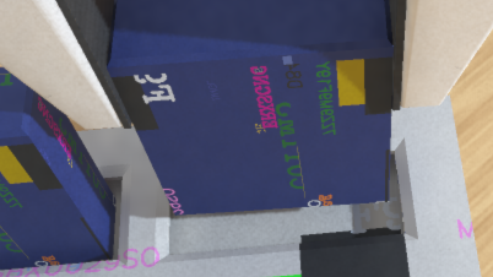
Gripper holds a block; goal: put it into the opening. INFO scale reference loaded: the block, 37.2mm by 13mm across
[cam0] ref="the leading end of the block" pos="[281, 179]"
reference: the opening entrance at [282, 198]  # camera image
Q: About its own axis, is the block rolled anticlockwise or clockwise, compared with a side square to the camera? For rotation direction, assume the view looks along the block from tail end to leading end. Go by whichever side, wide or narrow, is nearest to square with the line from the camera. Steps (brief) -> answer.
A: Across its leading end, its midline runs from [182, 186] to [382, 173]
Square to the camera, that would run from [182, 199] to [380, 160]
So it's rolled about 9° clockwise
Answer: clockwise

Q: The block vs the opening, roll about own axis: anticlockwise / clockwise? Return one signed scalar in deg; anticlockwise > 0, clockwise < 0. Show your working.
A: Across its leading end, its midline runs from [182, 186] to [382, 173]
Matched to the opening, that would run from [181, 189] to [382, 170]
So it's rolled about 2° clockwise
Answer: -2

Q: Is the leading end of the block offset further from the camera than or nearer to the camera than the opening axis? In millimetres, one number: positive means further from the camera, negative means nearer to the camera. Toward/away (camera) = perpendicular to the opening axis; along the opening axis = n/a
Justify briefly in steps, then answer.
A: Leading end at [281, 179], opening at [282, 198]
Gap along the axis ≈ 2.1 mm
Pushed straight in, it lands at [282, 186]
Its miss has a component of 12.0 px further from the camera
Scale that way ≈ 4.66 px/mm
Offset = 12.0 / 4.66 = 2.6 mm
Answer: 2.6
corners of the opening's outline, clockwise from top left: [167, 168], [394, 147], [405, 230], [165, 252]
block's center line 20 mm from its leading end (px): [266, 103]
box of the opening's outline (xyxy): [165, 147, 405, 252]
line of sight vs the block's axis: 36 deg
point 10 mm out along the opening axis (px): [275, 165]
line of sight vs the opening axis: 34 deg
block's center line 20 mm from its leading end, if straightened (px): [266, 103]
